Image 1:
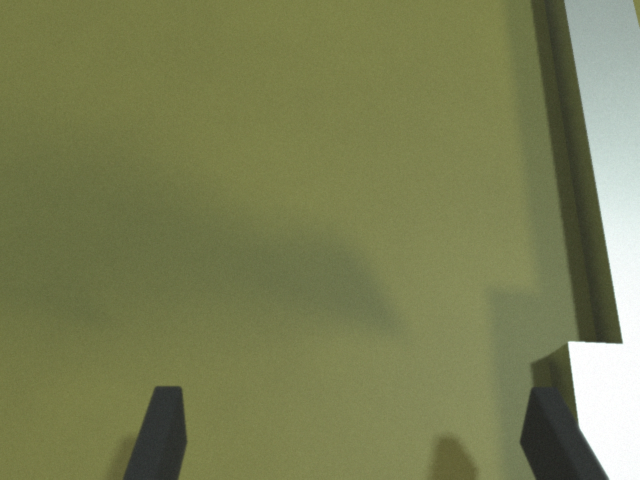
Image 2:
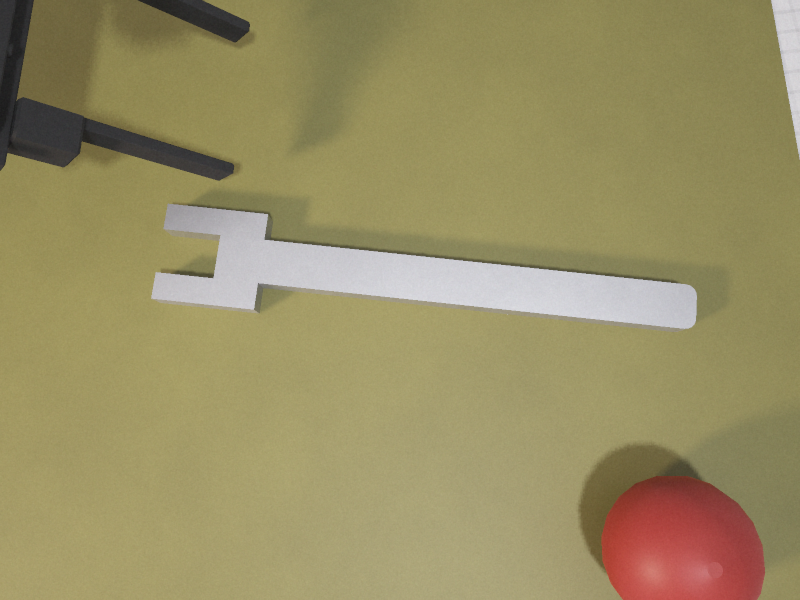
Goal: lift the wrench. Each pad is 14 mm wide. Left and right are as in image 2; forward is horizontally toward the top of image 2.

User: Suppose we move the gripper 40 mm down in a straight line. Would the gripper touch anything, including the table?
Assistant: Yes.
